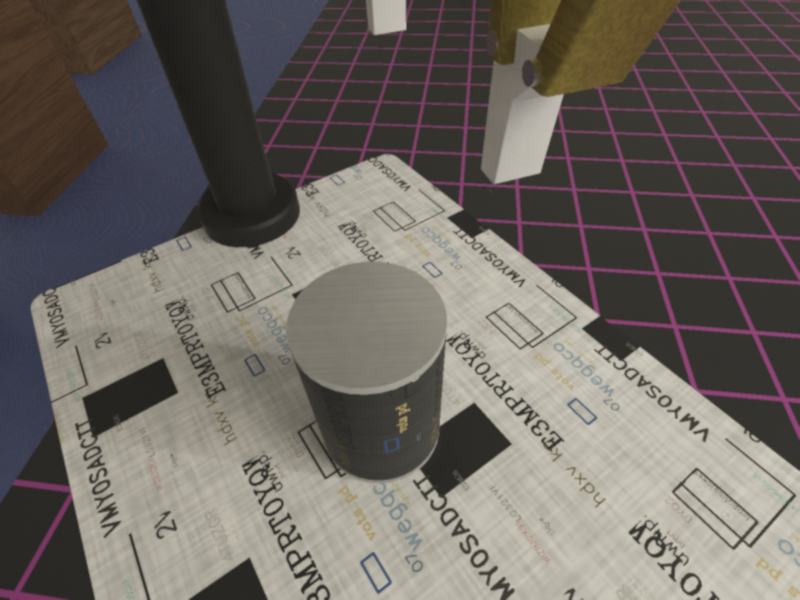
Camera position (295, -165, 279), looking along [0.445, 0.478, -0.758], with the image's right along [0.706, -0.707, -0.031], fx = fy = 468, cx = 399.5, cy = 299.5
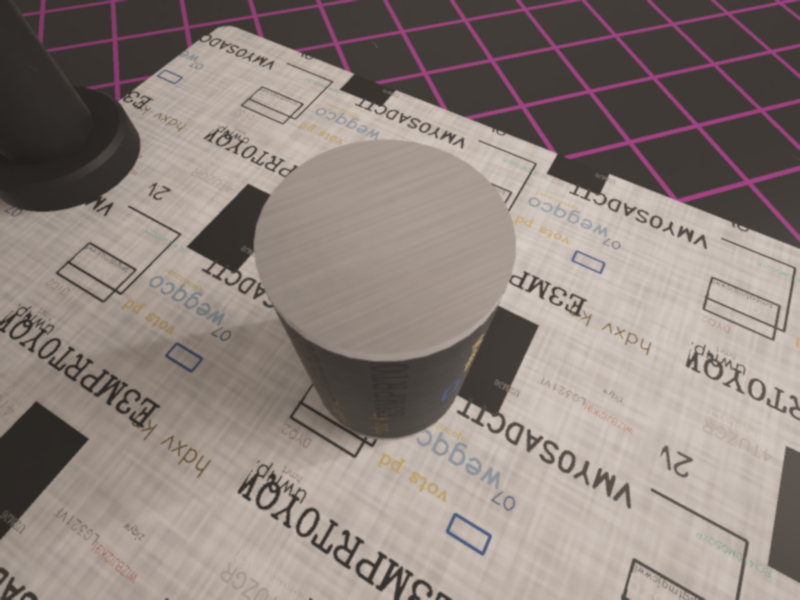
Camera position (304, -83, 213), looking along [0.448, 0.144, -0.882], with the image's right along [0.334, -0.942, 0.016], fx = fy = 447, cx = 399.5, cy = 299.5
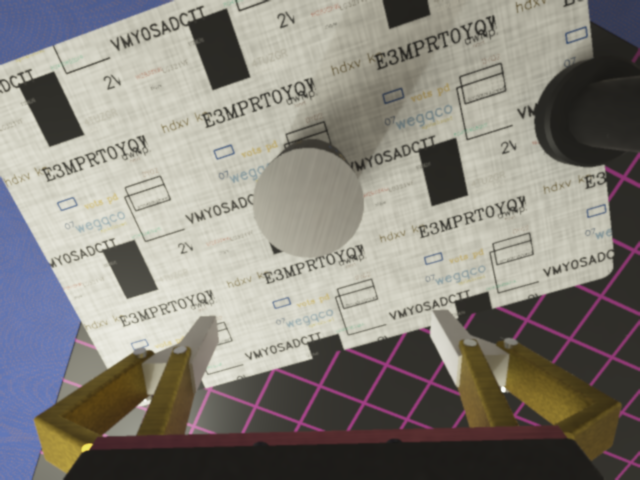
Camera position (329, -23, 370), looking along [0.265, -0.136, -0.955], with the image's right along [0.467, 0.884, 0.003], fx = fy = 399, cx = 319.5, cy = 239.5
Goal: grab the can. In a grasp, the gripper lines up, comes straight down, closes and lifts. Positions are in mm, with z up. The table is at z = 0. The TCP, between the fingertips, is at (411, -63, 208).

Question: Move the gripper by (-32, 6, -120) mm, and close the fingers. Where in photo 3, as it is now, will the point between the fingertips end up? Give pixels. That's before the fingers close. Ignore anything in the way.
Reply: (308, 203)

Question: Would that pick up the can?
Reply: Yes.
